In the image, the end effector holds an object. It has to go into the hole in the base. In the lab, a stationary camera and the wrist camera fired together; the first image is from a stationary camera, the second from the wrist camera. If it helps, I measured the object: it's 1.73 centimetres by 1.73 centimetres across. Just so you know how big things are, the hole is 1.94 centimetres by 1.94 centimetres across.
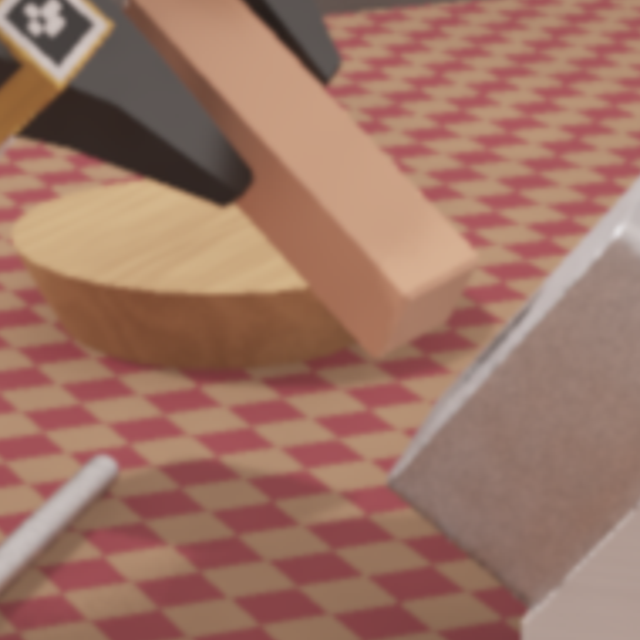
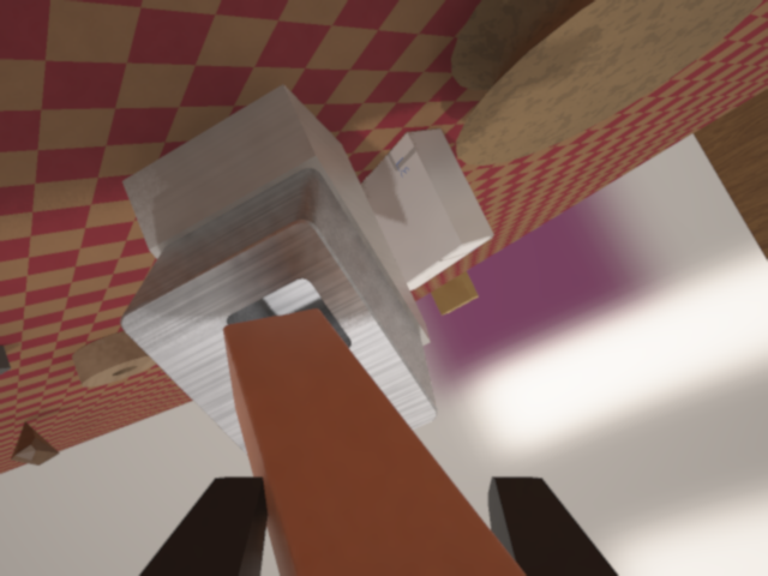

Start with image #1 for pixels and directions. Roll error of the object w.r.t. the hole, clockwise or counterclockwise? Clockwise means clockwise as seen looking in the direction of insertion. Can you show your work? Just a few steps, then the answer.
Across its tip, its midline runs from (395, 328) to (462, 292)
Matched to the hole, that would run from (406, 312) to (451, 308)
So it's rolled about 28° clockwise
Answer: clockwise

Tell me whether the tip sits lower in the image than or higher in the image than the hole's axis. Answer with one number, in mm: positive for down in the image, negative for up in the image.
2.8

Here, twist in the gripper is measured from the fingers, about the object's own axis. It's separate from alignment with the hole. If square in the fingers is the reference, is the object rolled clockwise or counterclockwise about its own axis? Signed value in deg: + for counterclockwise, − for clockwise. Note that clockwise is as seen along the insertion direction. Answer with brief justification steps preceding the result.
Across its tip, its midline runs from (395, 328) to (462, 292)
Square in the fingers, that would run from (394, 329) to (463, 291)
So it's rolled about 2° counterclockwise
Answer: 2

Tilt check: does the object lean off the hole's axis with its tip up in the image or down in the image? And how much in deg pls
down, 7°

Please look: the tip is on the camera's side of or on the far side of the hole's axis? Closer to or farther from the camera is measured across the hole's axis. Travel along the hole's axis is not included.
far side

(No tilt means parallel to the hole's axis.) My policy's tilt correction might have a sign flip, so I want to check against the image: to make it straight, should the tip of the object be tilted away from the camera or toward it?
The tip should be tilted away from the camera.

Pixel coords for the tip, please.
(429, 310)

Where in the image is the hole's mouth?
(496, 344)

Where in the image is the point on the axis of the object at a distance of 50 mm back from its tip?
(235, 99)

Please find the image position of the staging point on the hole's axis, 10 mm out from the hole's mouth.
(448, 303)

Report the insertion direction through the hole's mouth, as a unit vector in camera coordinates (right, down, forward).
[0.76, 0.65, -0.08]

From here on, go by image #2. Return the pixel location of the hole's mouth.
(290, 332)

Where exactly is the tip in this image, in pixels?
(276, 357)

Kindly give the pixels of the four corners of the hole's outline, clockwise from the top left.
(222, 318), (305, 275), (355, 345), (277, 383)

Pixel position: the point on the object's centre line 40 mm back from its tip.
(345, 503)

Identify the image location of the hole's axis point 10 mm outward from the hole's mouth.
(286, 363)

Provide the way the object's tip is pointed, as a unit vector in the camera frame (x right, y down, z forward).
[-0.37, -0.32, 0.87]

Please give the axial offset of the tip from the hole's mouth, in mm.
11.6 mm

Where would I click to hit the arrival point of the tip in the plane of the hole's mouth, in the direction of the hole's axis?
(282, 322)

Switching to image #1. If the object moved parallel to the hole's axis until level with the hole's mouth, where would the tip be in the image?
(484, 357)

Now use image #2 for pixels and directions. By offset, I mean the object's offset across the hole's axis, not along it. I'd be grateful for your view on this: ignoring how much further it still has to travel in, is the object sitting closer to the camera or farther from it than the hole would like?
closer

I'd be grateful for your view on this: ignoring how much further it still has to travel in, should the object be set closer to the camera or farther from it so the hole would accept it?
farther

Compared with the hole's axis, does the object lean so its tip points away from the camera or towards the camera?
away

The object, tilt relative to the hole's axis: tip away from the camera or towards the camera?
away
